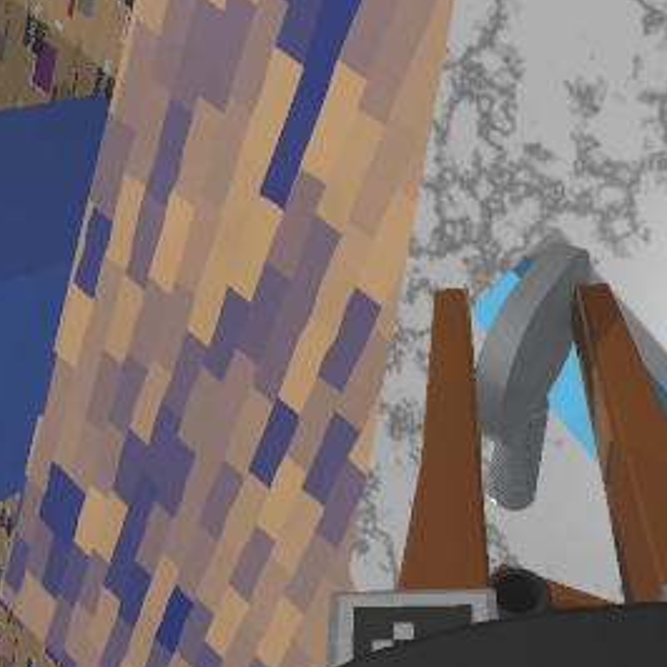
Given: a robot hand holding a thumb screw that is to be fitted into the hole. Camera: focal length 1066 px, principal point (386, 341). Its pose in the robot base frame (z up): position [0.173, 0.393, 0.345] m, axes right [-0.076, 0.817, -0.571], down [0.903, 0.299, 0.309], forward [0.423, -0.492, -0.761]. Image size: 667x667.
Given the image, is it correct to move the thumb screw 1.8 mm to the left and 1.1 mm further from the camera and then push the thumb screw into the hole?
Not yet. That move goes the wrong way. Swing the thumb screw's back end 3.8 degrees to the left, pivoting on its tip. Shift the thumb screw 1.8 mm to the right and 1.1 mm further from the camera. Then slide it straight in.
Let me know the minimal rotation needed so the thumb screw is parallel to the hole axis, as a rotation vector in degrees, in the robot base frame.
[1, 3, 2]
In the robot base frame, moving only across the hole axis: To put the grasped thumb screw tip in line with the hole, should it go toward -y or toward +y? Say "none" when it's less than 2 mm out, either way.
none
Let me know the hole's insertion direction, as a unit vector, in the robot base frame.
[0.96, -0.04, -0.27]
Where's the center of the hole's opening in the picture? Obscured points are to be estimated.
(517, 593)
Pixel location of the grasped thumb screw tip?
(511, 495)
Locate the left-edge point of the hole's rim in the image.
(492, 591)
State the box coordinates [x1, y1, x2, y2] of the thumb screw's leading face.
[489, 479, 534, 512]
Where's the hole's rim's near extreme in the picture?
(516, 613)
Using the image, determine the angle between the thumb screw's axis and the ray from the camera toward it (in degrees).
44.2 degrees
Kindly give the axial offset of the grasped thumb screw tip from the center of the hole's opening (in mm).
28.2 mm
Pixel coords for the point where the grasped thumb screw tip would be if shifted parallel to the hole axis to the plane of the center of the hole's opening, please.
(507, 597)
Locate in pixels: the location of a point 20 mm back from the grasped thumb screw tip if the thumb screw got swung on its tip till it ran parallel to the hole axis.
(515, 409)
